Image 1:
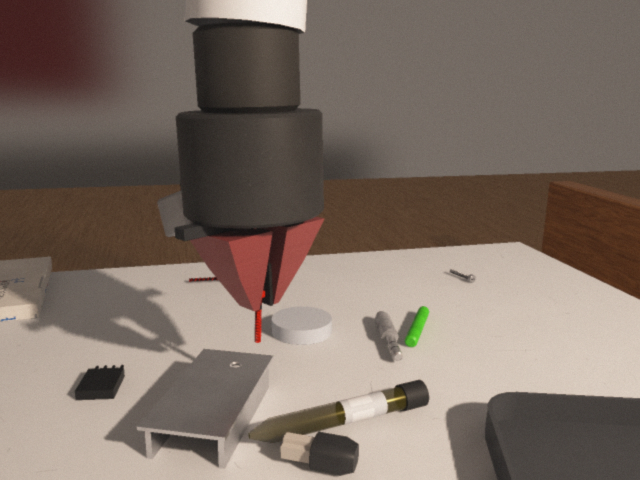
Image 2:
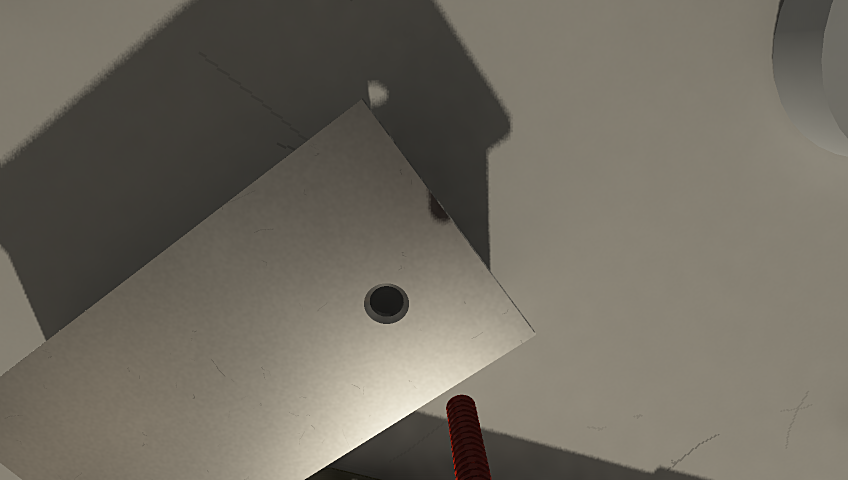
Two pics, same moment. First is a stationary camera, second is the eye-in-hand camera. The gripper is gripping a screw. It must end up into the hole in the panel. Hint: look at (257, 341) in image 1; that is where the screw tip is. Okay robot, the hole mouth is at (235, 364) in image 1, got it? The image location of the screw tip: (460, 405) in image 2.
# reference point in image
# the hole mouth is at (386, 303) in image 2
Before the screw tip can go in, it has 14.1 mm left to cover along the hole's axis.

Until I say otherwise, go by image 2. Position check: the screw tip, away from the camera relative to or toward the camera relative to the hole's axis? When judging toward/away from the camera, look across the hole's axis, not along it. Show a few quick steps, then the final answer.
Image 2: leading end at (460, 405), hole at (386, 303)
Image 1: leading end at (257, 341), hole at (235, 364)
Let g be the gap along the axis, d the offset away from image 2's camera, and s the offset to the right in image 2
s ≈ 9.6 mm
In image 2 it looks 12.5 mm out along the axis: 0.45 g + 0.89 d - 0.12 s = 12.5
In image 1 it looks 12.1 mm out along the axis: 0.89 g - 0.37 d + 0.28 s = 12.1
Solving: g = 14.0 mm, d = 8.3 mm
Answer: away
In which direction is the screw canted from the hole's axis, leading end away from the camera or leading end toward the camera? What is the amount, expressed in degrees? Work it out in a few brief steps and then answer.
If it were straight, the screw would be seen about 38° from end-on
It's seen about 40° from end-on
Its rear end leans 40 - 38 = 2° away from the camera, so its leading end points toward the camera
Answer: toward, 2 degrees
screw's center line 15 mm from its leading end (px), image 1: (258, 317)
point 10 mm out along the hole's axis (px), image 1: (235, 348)
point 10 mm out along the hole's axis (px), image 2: (383, 337)
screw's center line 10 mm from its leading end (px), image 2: (470, 464)
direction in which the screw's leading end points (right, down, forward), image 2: [-0.05, -0.36, 0.93]
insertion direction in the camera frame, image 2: [-0.03, -0.33, 0.94]
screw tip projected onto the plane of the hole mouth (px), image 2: (451, 348)
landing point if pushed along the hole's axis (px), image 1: (258, 363)
